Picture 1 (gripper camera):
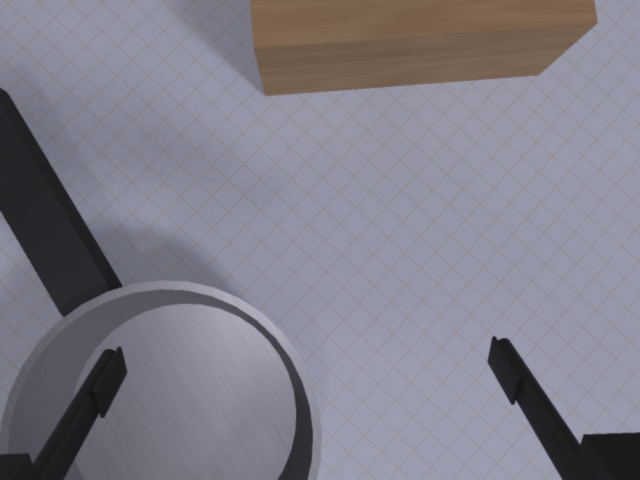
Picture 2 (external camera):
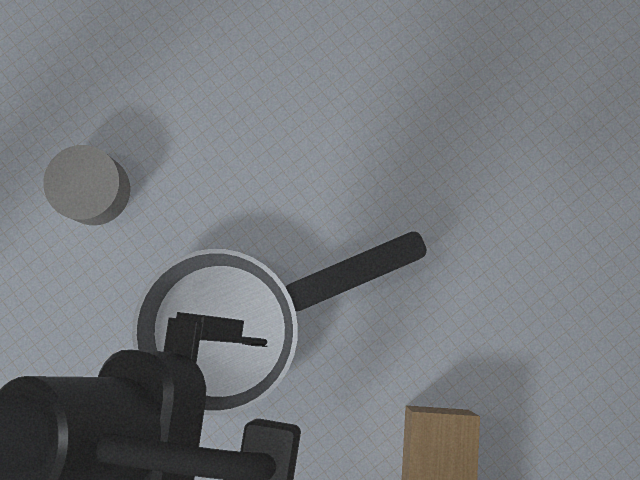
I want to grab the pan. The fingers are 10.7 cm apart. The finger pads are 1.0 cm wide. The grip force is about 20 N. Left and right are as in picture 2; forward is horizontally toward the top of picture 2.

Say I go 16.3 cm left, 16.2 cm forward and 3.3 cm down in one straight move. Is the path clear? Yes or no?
Yes
